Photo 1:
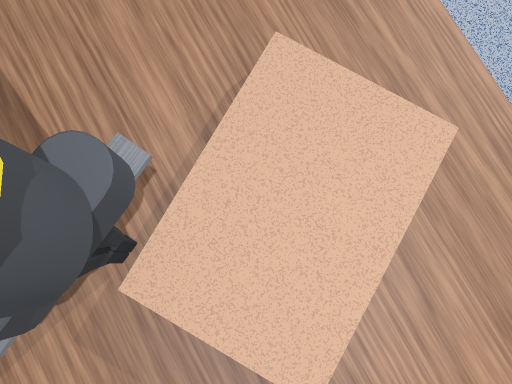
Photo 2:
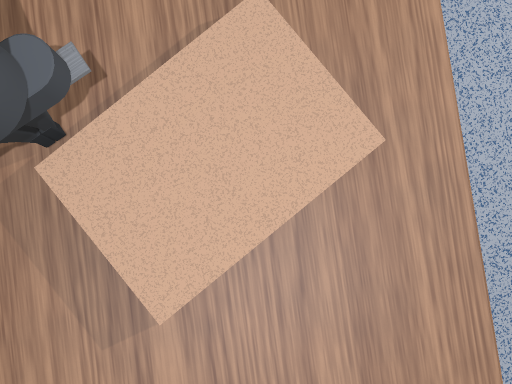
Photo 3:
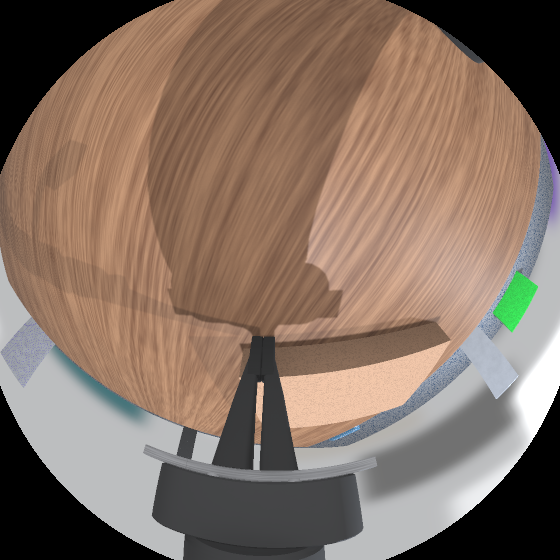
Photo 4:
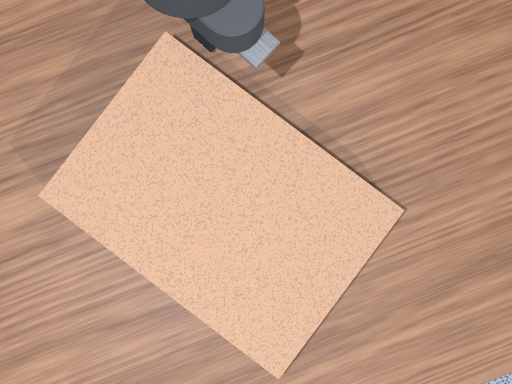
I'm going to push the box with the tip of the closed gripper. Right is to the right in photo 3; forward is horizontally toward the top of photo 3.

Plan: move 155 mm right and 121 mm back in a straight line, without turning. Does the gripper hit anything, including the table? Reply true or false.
true
